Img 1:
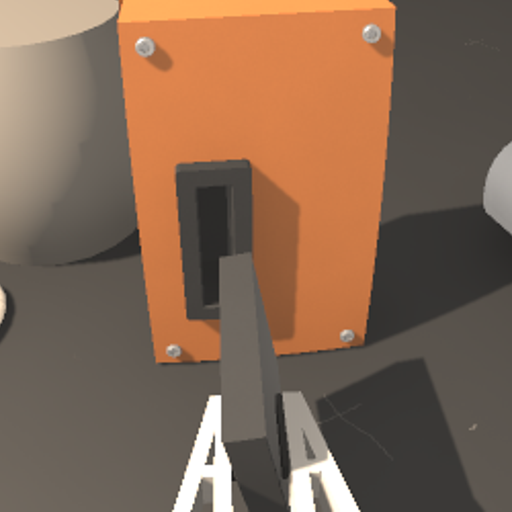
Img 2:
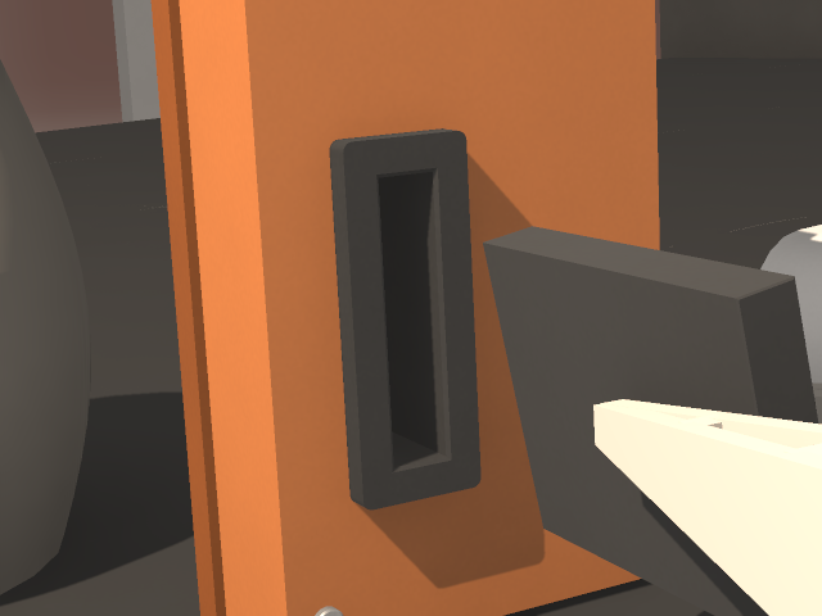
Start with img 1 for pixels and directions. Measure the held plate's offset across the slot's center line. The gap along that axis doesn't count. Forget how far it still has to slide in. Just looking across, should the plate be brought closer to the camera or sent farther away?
closer

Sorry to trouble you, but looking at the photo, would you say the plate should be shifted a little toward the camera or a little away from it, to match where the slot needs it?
toward

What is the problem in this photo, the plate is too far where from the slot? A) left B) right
B

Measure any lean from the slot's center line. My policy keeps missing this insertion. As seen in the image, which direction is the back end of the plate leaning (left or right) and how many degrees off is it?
Left, 3 degrees

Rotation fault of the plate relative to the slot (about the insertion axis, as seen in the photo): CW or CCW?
CCW

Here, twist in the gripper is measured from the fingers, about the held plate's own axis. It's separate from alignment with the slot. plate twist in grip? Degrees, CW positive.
-10°

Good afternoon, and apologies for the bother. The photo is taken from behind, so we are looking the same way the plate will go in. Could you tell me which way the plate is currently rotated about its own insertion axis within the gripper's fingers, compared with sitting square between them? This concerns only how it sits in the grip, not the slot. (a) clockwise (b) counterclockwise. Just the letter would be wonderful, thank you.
b

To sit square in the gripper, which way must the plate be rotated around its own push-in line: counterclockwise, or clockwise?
It must be rotated clockwise, by 10 degrees.
